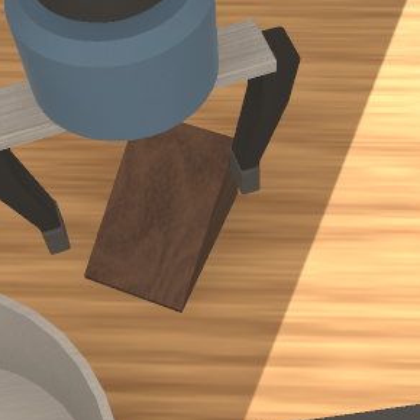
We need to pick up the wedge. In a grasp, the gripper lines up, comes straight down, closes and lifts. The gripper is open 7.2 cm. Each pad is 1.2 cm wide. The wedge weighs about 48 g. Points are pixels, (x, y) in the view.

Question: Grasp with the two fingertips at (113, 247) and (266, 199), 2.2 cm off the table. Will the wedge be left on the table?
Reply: Yes.
